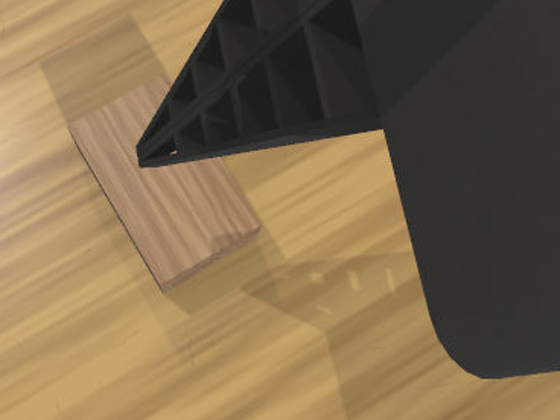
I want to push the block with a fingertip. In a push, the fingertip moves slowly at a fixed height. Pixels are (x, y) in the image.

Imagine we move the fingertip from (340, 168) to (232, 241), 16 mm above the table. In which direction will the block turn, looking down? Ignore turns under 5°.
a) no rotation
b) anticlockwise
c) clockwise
c
